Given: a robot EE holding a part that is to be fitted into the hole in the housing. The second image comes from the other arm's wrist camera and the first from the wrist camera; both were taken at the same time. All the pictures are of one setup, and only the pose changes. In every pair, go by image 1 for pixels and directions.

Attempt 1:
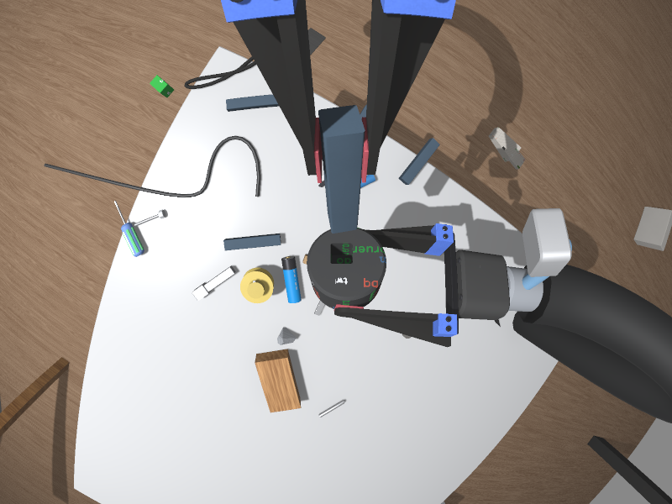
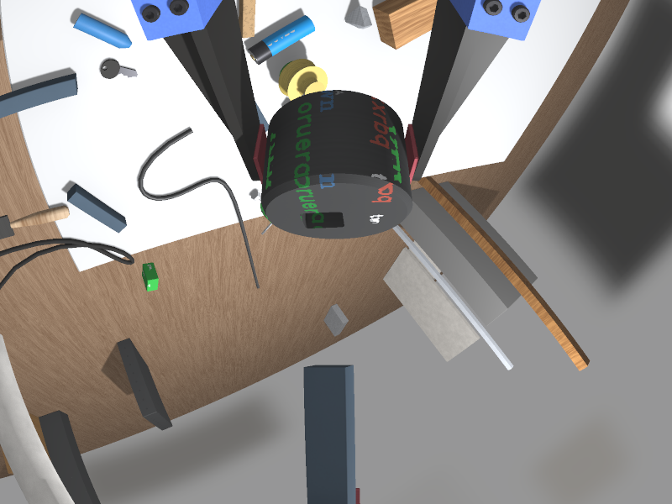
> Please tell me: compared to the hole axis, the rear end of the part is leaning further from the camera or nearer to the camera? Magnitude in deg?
nearer, 1°

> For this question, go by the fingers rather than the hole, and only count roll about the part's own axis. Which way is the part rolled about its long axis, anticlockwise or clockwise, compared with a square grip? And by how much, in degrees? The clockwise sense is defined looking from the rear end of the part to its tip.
anticlockwise, 10°

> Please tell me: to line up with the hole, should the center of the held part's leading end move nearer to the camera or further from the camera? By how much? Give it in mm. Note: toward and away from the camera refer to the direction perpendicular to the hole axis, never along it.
further, 3 mm

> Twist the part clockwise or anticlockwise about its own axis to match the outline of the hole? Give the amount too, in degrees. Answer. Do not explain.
clockwise, 10°
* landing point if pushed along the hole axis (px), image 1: (342, 256)

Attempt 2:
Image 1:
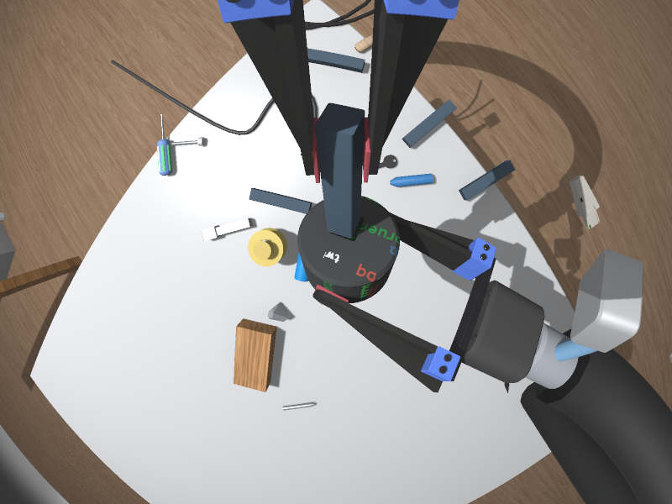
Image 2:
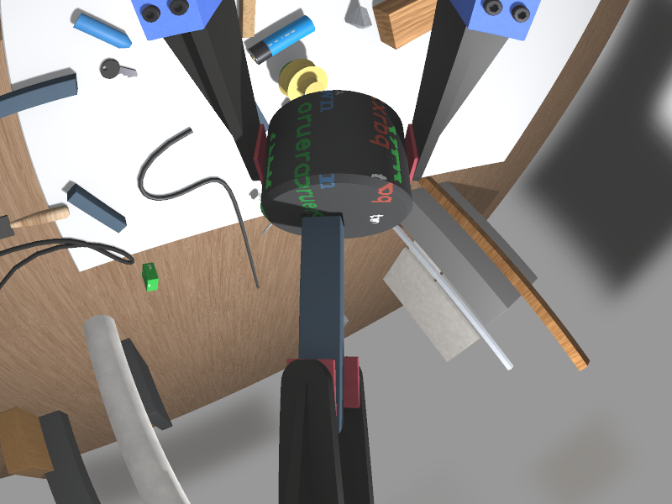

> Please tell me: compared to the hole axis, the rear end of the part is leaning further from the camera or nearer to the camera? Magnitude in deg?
further, 1°

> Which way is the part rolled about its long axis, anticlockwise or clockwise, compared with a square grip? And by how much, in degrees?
clockwise, 20°

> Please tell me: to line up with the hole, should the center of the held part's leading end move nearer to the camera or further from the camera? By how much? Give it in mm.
0 mm

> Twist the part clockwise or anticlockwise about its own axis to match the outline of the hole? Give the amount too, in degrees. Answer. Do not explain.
clockwise, 2°
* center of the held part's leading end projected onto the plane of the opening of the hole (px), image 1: (343, 224)
